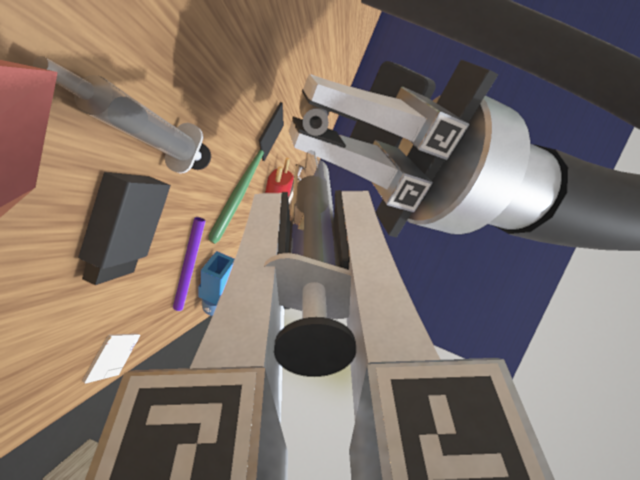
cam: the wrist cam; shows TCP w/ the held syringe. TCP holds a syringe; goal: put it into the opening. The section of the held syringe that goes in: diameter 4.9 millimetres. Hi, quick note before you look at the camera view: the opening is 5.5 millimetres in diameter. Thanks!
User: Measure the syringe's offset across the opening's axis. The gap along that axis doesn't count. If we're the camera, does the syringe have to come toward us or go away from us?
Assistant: toward us

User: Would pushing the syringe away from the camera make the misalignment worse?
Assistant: Yes

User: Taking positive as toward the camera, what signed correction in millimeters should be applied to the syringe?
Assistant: +8 mm

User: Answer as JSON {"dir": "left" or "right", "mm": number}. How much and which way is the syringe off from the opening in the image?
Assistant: {"dir": "left", "mm": 3}

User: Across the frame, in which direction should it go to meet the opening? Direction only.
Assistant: right

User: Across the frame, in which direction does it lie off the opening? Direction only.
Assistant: left
